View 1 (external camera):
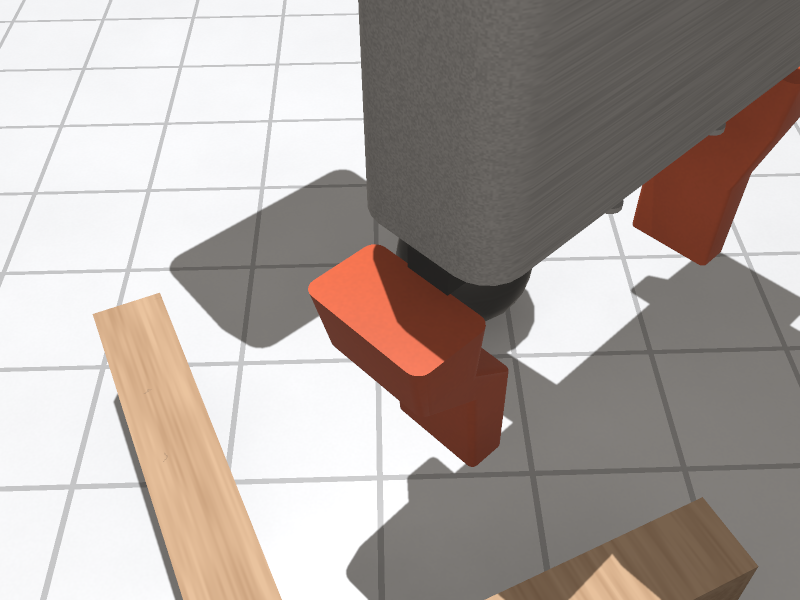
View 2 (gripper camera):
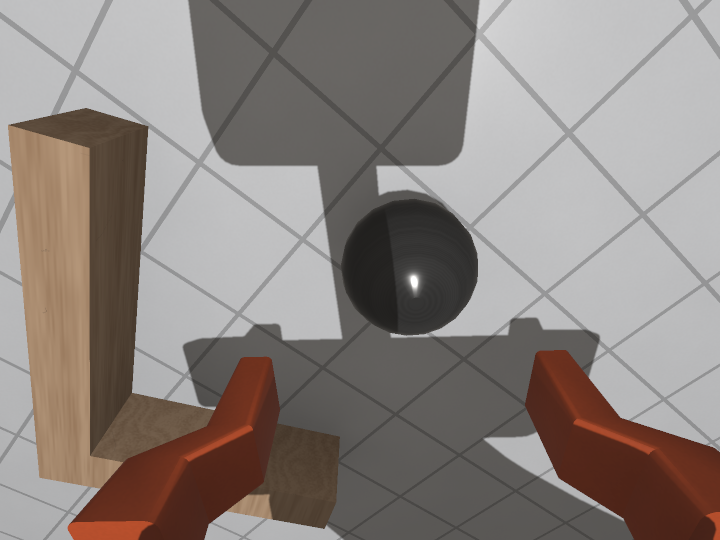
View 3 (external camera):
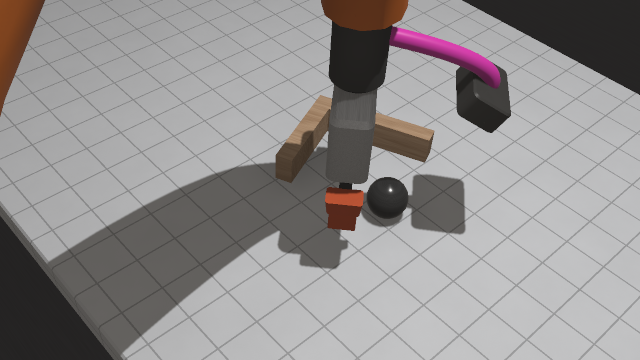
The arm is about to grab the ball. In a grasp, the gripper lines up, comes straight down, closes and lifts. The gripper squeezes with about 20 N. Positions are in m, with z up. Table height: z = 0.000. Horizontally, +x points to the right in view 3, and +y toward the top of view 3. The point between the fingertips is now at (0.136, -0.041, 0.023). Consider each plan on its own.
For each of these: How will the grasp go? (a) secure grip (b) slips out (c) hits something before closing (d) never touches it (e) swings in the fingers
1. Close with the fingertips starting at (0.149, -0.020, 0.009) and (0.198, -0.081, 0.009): a
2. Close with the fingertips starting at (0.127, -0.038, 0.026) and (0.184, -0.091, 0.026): b
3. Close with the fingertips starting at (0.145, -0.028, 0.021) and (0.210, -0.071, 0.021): a
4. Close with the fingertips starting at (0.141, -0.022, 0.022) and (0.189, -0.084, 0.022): a
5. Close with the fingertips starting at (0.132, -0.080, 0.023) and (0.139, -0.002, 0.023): d
